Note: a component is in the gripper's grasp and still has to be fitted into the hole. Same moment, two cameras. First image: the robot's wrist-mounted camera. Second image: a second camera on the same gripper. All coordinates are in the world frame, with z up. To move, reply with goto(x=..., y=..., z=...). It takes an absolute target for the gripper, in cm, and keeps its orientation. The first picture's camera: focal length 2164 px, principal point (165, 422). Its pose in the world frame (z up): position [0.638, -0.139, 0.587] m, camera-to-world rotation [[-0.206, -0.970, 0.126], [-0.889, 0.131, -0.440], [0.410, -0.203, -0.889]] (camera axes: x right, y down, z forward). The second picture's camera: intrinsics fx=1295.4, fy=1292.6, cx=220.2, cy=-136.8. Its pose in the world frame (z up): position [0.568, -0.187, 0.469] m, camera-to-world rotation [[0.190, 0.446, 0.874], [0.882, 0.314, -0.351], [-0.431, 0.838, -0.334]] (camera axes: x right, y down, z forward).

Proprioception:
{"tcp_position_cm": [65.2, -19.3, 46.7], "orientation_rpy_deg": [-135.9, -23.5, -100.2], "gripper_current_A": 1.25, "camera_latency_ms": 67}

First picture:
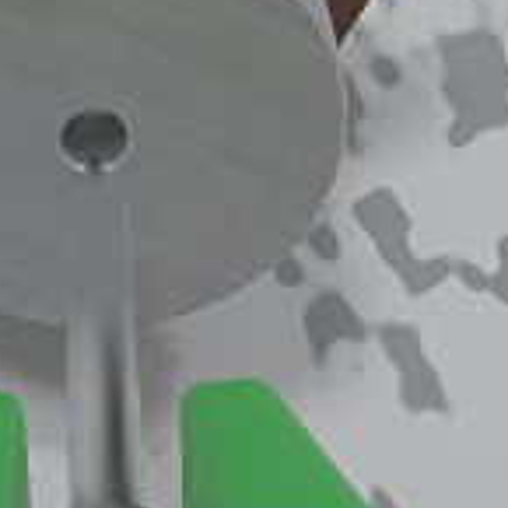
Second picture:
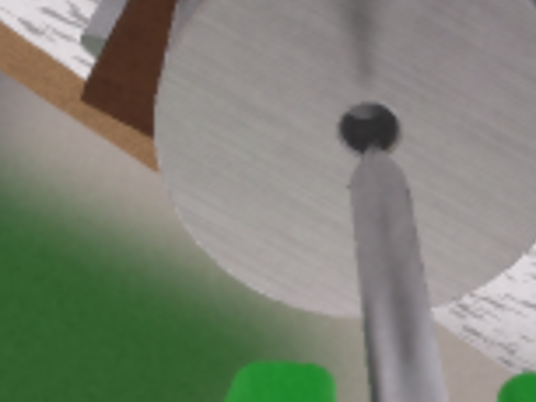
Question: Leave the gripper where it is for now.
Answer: goto(x=65.2, y=-19.3, z=46.7)
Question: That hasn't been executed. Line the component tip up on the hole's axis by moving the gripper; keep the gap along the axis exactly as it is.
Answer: goto(x=65.2, y=-19.3, z=46.7)
